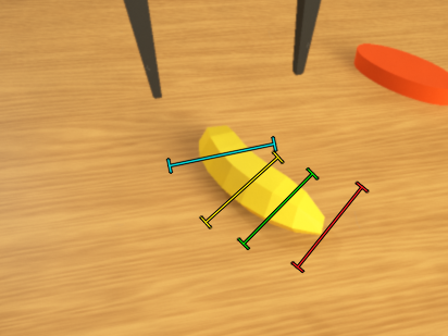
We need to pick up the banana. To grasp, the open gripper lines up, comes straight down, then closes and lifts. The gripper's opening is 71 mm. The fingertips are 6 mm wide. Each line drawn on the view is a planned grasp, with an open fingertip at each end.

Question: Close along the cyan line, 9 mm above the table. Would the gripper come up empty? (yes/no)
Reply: no
